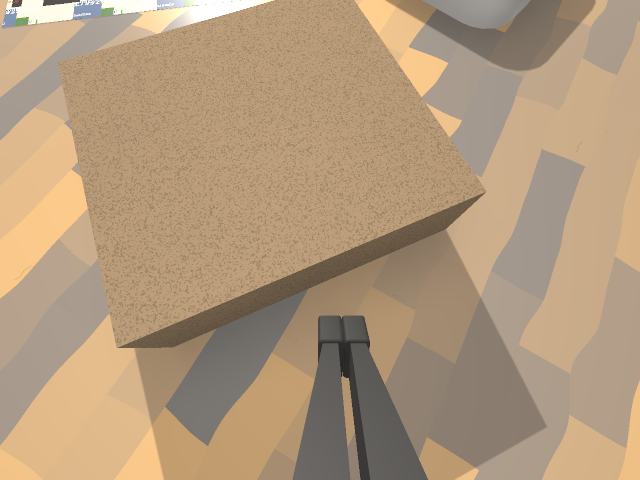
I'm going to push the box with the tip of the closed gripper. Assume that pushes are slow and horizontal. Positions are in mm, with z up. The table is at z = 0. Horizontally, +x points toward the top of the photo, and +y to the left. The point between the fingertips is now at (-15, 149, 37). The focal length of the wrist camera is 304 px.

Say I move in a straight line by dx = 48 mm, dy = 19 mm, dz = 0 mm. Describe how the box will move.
It slides along with almost no turn.

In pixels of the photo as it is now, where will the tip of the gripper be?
(298, 229)

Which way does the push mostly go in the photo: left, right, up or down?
up
